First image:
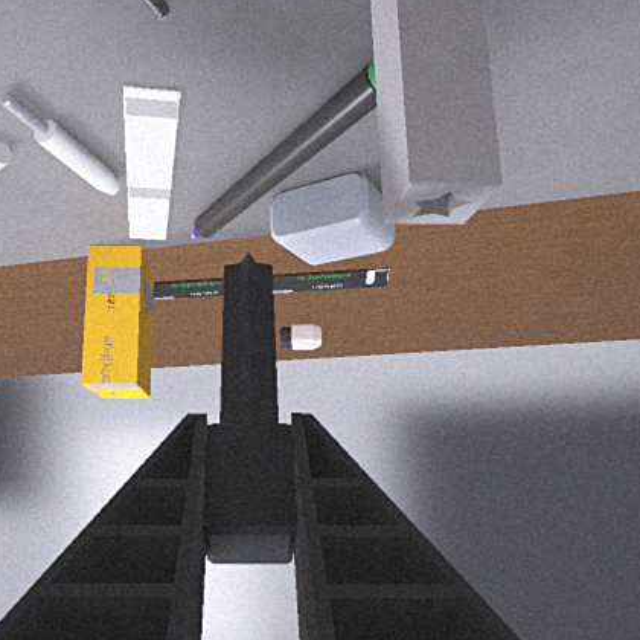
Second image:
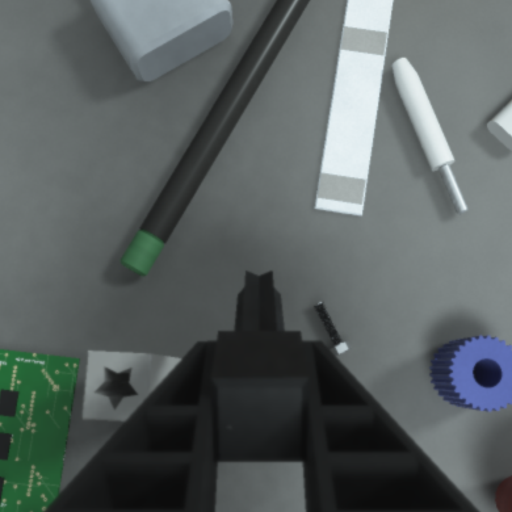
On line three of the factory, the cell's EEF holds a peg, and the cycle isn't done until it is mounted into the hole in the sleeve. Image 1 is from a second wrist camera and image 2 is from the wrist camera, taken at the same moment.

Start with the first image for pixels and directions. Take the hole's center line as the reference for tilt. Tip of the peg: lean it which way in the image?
Right
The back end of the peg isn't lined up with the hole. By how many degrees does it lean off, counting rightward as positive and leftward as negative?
+4°
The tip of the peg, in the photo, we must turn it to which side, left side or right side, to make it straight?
right
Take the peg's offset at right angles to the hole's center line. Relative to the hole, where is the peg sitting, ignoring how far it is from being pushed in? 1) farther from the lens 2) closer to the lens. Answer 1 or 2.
1
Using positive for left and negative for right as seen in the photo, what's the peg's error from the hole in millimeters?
+36.4 mm
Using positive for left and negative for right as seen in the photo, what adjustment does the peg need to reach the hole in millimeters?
-36.4 mm
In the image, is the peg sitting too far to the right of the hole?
No
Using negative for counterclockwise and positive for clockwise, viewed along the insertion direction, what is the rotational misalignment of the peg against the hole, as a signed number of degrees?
-3°
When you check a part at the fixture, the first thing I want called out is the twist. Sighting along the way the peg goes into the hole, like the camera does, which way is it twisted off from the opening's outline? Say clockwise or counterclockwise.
counterclockwise
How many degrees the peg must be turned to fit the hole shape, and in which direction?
3° clockwise
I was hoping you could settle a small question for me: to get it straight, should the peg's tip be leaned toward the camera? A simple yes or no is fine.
Yes
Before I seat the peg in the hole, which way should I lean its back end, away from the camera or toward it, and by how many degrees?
Away from the camera, by 26 degrees.
